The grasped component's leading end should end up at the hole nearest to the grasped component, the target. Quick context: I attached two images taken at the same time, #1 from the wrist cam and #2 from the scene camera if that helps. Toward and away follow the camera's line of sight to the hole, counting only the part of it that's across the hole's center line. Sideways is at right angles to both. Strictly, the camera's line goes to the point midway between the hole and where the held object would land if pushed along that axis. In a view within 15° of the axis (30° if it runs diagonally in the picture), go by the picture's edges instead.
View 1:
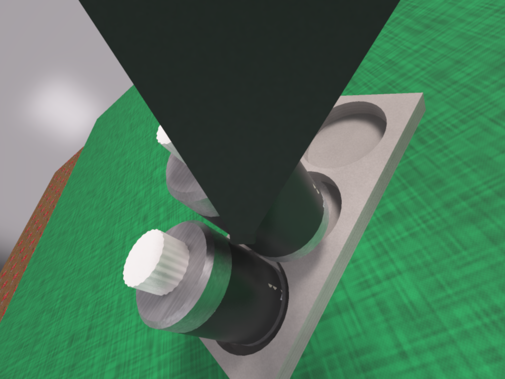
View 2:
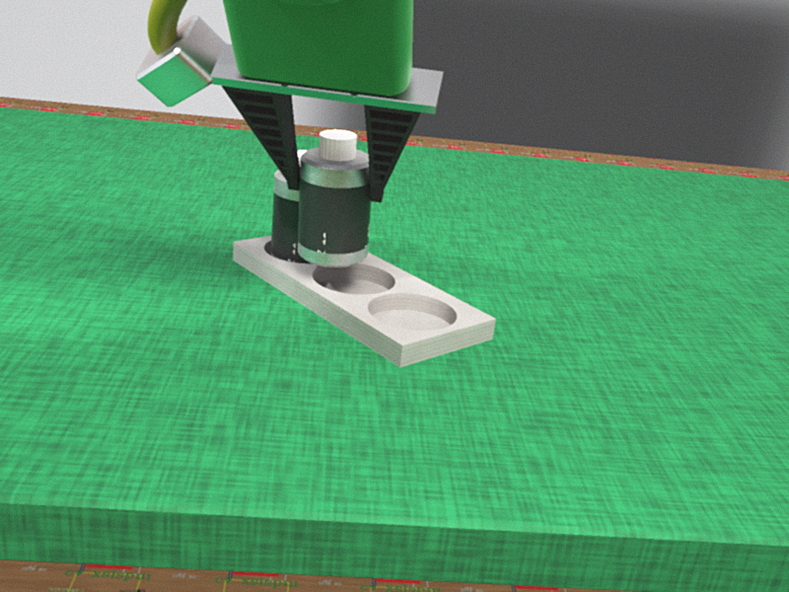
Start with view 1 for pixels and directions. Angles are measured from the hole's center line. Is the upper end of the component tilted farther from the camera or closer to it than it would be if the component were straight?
closer
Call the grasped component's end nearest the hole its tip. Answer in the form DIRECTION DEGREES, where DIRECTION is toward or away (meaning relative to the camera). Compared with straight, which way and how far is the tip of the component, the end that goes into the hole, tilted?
away 3
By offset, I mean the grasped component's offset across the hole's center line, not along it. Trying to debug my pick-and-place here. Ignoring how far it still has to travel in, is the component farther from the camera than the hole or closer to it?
Closer
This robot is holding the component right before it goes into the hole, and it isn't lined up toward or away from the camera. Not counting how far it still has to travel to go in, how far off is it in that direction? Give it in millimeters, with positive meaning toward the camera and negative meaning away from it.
+12.0 mm
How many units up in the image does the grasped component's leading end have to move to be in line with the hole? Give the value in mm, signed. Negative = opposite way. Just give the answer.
7.4
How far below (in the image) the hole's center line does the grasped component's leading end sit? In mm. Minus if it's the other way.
7.4
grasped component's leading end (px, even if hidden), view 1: (288, 221)
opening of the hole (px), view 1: (295, 209)
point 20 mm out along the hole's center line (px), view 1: (278, 190)
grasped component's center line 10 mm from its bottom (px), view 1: (278, 212)
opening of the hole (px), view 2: (354, 278)
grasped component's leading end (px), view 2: (332, 254)
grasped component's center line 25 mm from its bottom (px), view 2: (334, 215)
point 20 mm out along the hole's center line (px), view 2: (356, 246)
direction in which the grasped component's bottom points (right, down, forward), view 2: [-0.07, 0.90, 0.44]
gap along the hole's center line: 12.5 mm
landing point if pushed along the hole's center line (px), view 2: (331, 274)
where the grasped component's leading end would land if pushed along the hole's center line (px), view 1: (299, 231)
